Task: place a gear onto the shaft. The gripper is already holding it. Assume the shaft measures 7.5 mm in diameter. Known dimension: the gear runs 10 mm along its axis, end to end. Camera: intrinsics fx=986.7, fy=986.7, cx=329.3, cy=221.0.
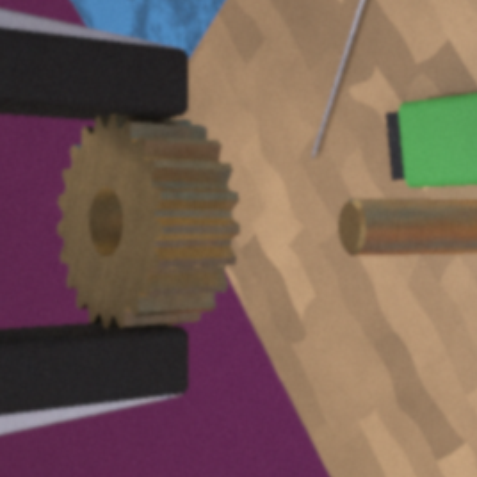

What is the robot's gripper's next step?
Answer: Swing the gear's rear end 16 degrees away from the viewer, pivoting on its leading end. Move the gear 1 mm toward the bottom of the picture and 2 mm away from the viewer. Then slide it straight on.
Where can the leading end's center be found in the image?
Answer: (180, 221)
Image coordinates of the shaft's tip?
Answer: (349, 227)
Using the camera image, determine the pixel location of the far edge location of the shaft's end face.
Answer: (338, 226)
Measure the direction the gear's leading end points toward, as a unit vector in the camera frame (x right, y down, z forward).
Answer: [0.75, 0.00, 0.66]
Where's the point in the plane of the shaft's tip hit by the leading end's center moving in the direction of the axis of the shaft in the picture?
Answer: (357, 221)
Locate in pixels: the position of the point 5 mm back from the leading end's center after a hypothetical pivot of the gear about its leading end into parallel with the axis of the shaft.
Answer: (138, 221)
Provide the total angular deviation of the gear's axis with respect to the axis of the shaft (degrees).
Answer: 16 degrees
